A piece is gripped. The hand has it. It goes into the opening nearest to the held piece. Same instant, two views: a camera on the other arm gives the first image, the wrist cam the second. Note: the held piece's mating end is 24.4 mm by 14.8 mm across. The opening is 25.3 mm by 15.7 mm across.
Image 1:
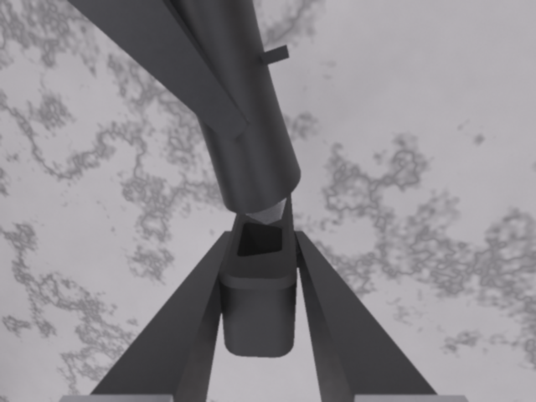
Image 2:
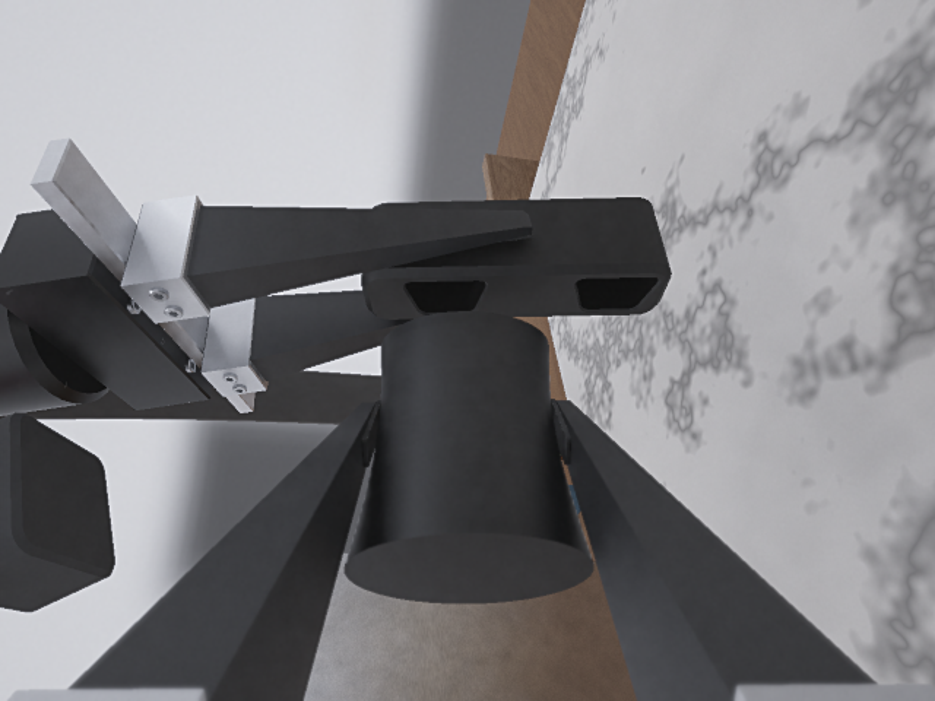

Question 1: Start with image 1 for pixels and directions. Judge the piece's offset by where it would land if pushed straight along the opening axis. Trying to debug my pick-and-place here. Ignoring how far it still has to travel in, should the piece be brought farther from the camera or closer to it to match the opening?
Closer
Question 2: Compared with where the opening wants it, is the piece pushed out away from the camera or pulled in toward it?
Pushed out
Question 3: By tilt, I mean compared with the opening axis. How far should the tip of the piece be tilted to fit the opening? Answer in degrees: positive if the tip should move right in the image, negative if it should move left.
-16.3°
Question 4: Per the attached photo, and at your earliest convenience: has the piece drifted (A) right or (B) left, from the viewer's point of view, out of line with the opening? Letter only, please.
A
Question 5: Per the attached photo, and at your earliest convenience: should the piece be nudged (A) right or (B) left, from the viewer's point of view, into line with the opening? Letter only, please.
B
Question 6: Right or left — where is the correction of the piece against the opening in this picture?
Left
